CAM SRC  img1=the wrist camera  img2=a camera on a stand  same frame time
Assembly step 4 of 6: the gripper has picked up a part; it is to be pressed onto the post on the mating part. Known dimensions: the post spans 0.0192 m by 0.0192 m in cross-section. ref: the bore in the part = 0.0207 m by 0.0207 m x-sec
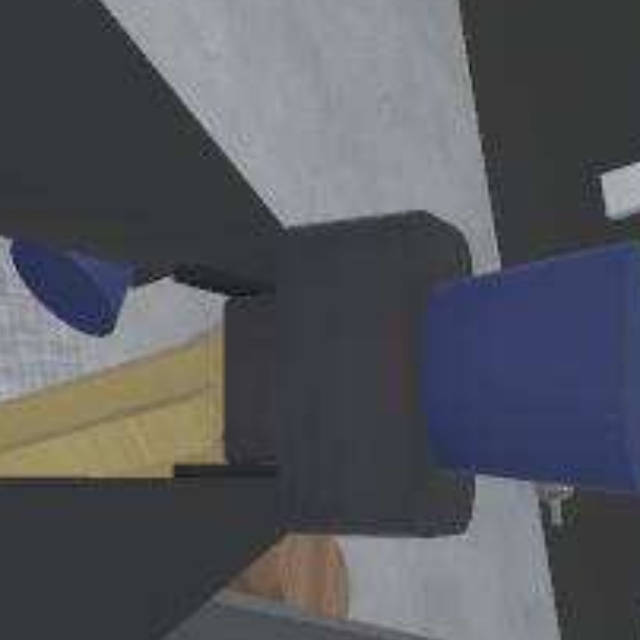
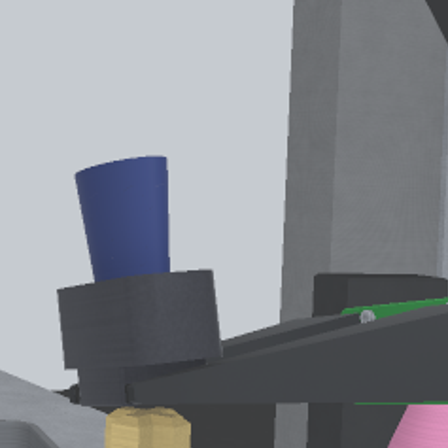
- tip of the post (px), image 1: (245, 395)
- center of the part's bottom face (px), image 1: (266, 386)
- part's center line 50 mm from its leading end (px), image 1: (593, 369)
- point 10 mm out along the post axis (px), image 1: (299, 380)
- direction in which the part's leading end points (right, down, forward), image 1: [-0.90, 0.01, 0.44]
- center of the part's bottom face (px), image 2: (144, 400)
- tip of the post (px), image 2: (148, 411)
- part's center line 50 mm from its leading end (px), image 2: (122, 192)
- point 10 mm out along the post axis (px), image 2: (150, 370)
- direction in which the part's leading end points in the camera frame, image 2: [0.10, 0.99, -0.11]
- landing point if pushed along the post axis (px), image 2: (144, 412)
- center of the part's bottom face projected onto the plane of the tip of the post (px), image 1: (251, 390)
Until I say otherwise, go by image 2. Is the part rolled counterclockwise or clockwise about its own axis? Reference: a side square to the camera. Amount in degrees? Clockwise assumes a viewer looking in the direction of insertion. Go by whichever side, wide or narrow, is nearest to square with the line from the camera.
counterclockwise, 29.3 degrees
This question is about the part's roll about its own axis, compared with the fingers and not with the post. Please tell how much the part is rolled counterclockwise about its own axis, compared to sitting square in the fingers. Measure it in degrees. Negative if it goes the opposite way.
0.0
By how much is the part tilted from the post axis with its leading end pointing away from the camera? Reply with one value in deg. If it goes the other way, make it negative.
-6.5
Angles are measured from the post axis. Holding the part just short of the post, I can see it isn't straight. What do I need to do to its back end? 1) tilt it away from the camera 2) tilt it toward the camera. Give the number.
2
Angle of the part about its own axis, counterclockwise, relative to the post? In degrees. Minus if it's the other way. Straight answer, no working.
-26.6
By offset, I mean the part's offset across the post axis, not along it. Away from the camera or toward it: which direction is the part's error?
Toward the camera.
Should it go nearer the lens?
No
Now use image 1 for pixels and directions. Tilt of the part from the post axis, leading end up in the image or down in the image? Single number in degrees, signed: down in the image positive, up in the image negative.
-10.6
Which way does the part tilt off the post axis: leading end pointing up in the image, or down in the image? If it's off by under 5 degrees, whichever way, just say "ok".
up
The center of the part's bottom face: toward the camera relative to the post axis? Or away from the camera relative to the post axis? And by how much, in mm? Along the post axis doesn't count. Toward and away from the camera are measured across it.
away, 1.8 mm
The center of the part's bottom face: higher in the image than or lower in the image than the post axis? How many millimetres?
higher, 0.4 mm
